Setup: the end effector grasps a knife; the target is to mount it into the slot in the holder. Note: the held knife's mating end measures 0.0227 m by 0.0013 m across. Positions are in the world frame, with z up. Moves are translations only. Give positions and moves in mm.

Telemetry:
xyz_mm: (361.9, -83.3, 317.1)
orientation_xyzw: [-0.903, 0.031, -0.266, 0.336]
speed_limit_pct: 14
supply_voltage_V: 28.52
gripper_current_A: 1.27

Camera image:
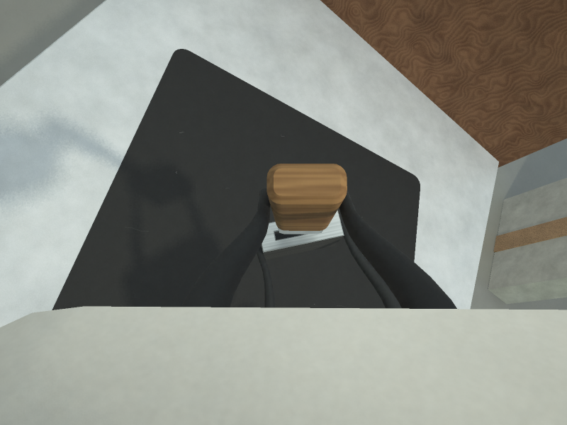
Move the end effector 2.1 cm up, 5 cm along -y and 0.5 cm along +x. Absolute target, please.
(366.9, -133.3, 338.1)
